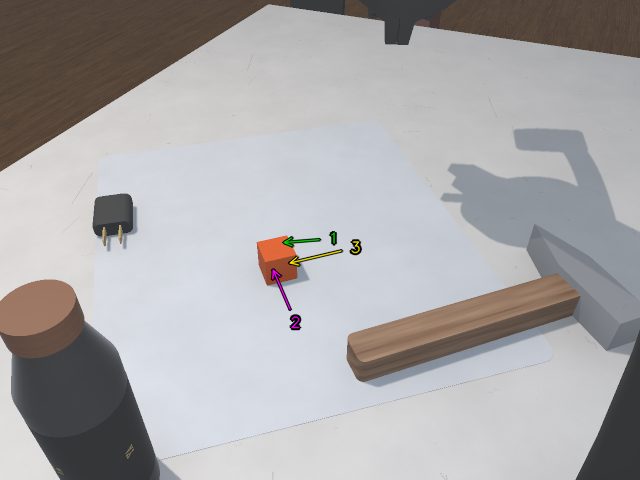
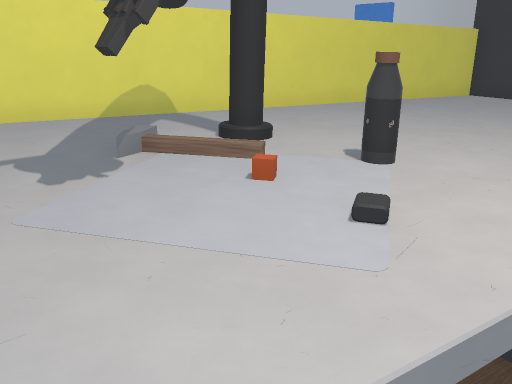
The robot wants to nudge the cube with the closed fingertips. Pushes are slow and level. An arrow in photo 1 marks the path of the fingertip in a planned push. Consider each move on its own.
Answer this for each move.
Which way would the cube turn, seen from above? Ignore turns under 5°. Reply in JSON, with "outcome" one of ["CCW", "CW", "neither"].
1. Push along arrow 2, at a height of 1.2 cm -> {"outcome": "CW"}
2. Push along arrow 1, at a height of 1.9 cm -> {"outcome": "CCW"}
